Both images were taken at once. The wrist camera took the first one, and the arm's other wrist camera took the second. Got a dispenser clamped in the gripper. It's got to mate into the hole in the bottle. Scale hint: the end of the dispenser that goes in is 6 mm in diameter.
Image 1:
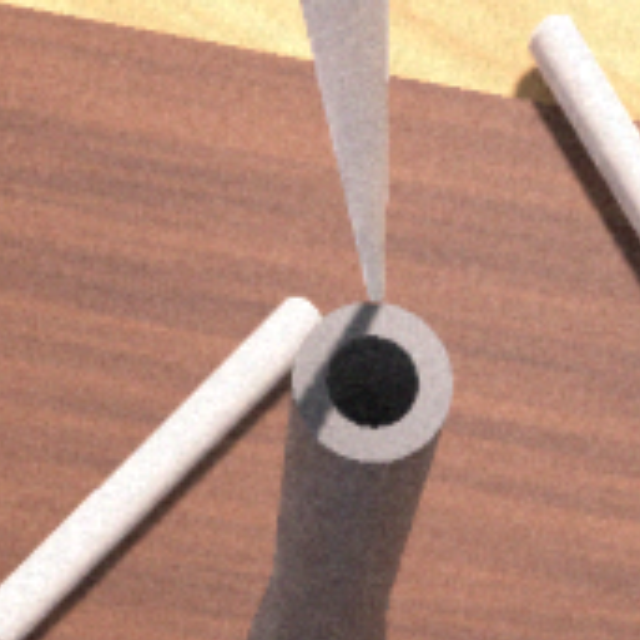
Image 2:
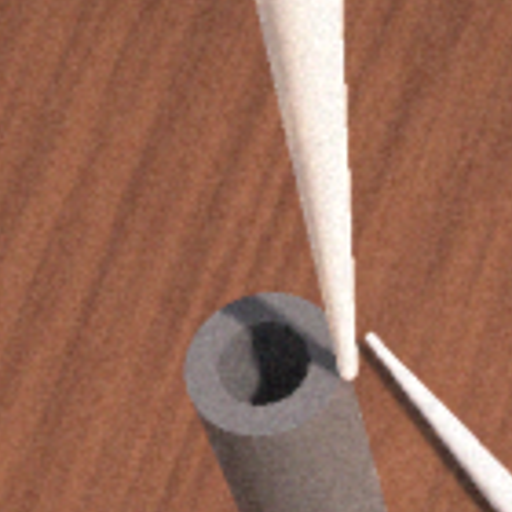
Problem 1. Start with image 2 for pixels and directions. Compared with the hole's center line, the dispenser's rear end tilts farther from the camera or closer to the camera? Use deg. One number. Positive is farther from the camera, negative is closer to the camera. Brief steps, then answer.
If it were straight, the dispenser would be seen about 32° from end-on
It's seen about 39° from end-on
Its rear end leans 39 - 32 = 7° farther from the camera, so its bottom points closer to the camera
Answer: 7
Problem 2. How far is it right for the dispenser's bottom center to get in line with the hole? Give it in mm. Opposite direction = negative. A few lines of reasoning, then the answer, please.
Bottom at (348, 372), hole at (263, 363)
Gap along the axis ≈ 0.2 mm
Pushed straight in, it lands at (348, 374)
Its miss has a component of 78.0 px right
Scale that way ≈ 14.19 px/mm
Offset = 78.0 / 14.19 = 5.5 mm
Answer: -5.5
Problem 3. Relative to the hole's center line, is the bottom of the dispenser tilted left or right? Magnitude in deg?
Left, 5°
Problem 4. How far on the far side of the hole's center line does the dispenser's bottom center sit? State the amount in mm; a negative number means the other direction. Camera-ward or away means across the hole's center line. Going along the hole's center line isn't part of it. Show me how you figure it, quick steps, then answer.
Image 2: bottom at (348, 372), hole at (263, 363)
Image 1: bottom at (376, 293), hole at (372, 381)
Let g be the gap along the axis, d the offset away from image 2's camera, and s the offset to the right in image 2
s ≈ 5.5 mm
In image 2 it looks -2.5 mm out along the axis: 0.55 g + 0.84 d - 0.03 s = -2.5
In image 1 it looks 5.8 mm out along the axis: 0.38 g - 0.56 d + 0.73 s = 5.8
Solving: g = 0.3 mm, d = -3.0 mm
Answer: -3.0
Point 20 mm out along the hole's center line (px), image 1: (399, 251)
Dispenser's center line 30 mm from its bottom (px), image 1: (349, 38)
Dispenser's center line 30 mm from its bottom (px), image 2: (302, 26)
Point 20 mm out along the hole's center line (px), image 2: (203, 187)
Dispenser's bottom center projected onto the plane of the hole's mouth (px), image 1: (376, 295)
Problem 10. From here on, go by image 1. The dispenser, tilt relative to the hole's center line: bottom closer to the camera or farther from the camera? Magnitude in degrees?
0°
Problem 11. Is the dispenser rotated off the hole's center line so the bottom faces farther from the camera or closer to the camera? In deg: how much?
0°
